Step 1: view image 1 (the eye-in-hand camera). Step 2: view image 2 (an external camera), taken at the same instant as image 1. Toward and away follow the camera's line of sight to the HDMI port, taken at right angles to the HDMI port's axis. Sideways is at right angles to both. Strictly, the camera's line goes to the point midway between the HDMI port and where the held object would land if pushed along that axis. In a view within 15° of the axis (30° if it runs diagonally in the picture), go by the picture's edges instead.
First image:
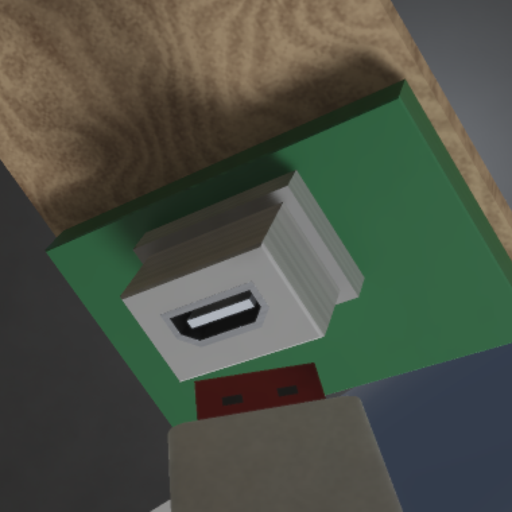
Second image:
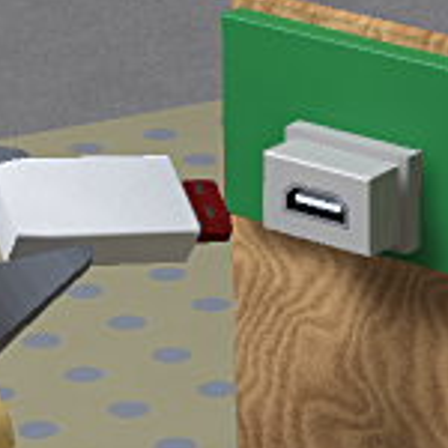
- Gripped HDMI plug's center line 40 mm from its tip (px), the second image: (30, 213)

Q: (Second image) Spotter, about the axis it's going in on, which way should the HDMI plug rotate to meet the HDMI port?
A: Counterclockwise

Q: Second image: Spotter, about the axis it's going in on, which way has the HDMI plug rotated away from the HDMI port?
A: Clockwise
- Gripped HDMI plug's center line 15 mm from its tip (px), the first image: (276, 489)
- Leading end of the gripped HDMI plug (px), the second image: (220, 207)
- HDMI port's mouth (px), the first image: (218, 317)

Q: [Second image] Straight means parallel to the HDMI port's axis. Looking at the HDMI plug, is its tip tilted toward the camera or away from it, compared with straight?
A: toward
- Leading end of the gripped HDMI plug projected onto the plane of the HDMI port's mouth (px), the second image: (267, 185)
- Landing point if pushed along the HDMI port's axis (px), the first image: (291, 301)
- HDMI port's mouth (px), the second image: (315, 204)

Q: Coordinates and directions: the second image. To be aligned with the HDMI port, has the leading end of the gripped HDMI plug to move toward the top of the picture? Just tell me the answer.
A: No

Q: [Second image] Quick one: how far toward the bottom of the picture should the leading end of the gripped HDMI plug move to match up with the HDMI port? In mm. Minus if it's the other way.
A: 7.3

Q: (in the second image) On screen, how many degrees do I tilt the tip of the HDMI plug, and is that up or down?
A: 20°, up

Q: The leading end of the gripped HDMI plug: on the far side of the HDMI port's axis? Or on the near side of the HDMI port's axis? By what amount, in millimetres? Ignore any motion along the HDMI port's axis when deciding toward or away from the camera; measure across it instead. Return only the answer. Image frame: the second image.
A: Far side, 9.3 mm

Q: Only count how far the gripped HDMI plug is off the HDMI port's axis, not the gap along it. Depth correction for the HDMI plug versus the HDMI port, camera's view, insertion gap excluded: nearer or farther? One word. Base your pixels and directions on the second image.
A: nearer
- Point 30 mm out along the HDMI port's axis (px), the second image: (220, 249)
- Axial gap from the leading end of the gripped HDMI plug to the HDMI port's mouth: 15.0 mm
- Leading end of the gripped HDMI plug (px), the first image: (255, 386)

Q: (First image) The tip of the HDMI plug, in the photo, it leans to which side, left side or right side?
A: left

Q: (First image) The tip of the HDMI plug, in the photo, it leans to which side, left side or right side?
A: left
